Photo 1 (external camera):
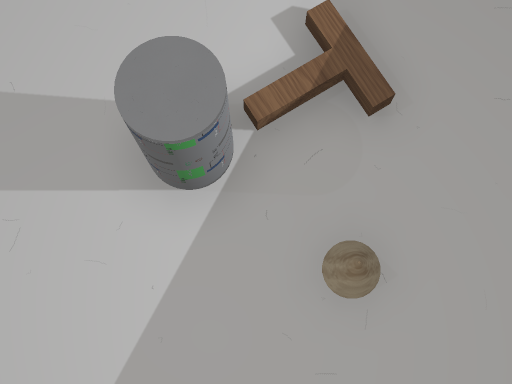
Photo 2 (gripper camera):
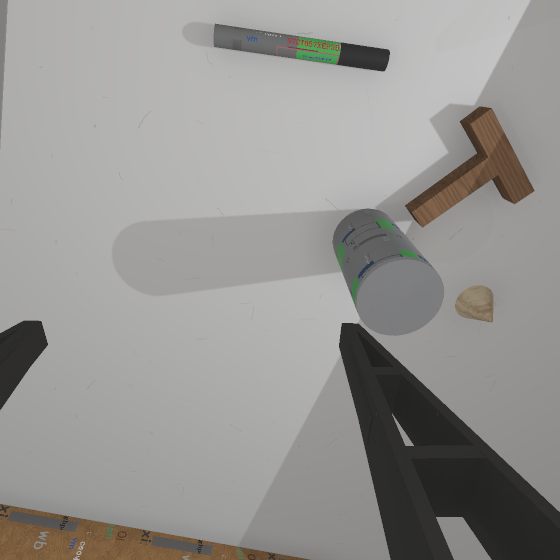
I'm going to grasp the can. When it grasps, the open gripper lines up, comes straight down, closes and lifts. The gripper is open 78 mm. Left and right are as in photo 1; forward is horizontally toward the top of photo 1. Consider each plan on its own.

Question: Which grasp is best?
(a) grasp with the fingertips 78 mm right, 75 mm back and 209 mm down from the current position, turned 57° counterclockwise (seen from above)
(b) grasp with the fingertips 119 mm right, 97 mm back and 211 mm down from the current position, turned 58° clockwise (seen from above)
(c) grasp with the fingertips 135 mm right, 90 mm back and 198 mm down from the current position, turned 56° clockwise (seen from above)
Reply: (b)

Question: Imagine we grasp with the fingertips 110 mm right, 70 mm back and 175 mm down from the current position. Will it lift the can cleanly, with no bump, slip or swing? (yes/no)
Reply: no

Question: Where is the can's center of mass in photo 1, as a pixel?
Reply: [181, 121]
